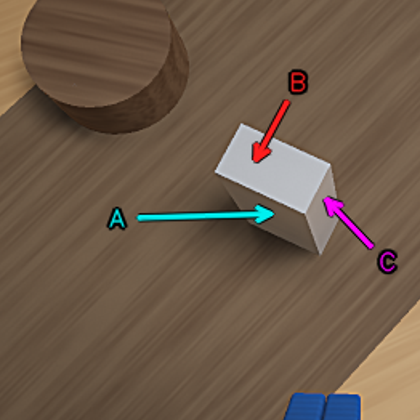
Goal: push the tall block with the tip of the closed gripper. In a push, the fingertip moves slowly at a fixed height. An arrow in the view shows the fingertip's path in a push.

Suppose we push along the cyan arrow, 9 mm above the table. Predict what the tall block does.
It slides along with almost no turn.
